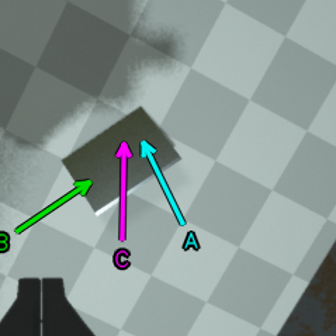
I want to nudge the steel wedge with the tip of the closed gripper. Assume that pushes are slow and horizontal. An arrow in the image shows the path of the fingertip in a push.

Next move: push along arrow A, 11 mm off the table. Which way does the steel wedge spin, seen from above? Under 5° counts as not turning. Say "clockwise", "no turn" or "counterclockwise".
counterclockwise
